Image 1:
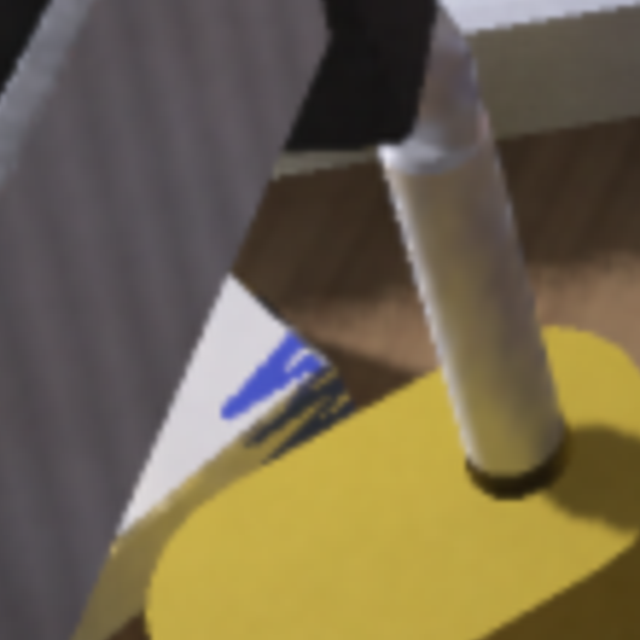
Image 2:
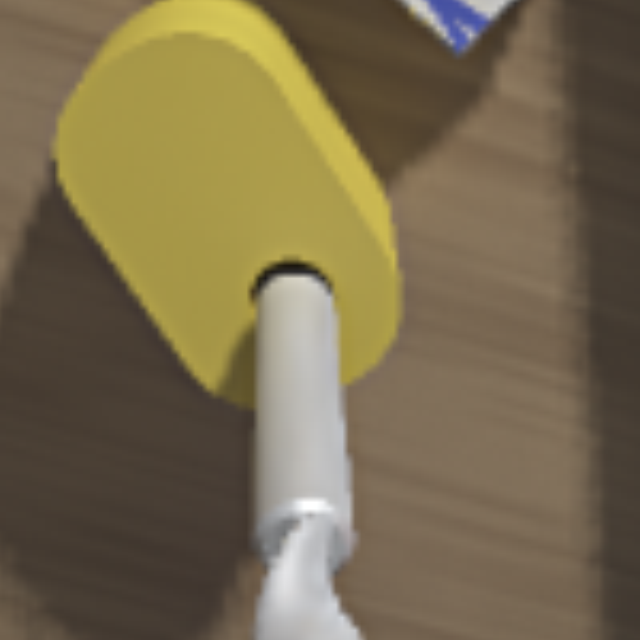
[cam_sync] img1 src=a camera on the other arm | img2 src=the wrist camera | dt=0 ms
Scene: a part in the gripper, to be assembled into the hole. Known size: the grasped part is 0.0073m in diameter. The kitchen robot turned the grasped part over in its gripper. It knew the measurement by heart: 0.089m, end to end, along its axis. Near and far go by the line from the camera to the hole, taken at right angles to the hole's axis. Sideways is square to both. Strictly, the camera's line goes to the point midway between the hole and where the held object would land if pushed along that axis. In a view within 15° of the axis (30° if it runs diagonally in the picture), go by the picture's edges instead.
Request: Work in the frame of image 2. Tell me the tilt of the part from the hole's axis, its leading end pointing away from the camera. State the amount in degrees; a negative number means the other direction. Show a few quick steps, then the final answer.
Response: If it were straight, the part would be seen about 21° from end-on
It's seen about 26° from end-on
Its rear end leans 26 - 21 = 5° away from the camera, so its leading end points toward the camera
=> -5
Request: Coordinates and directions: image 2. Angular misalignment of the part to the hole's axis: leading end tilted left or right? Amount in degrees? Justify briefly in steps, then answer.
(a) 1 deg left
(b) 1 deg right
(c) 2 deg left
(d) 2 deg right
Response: Leading end at (294,306)
30 mm back along its center line: (301,473)
If it were straight, that would be at (289,445)
The difference has a component of 13.5 px right
At about 12.98 px/mm, that's 13.5 / 12.98 = 1.0 mm
Its rear end leans asin(1.0 / 30) = 2° that way, so its leading end points left
=> c
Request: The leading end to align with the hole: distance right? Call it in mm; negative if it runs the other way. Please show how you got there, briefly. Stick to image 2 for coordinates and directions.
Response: Leading end at (294,306), hole at (291,299)
Gap along the axis ≈ 1.8 mm
Pushed straight in, it lands at (294,299)
Its miss has a component of 3.1 px right
Scale that way ≈ 10.58 px/mm
Offset = 3.1 / 10.58 = 0.3 mm
=> -0.3
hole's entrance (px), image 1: (520,451)
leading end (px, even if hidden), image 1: (515,435)
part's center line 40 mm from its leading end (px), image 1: (432,126)
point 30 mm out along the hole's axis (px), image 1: (422,238)
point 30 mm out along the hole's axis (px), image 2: (285,435)
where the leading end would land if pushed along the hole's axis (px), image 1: (520,447)
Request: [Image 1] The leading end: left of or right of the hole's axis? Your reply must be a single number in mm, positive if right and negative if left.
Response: 0.1
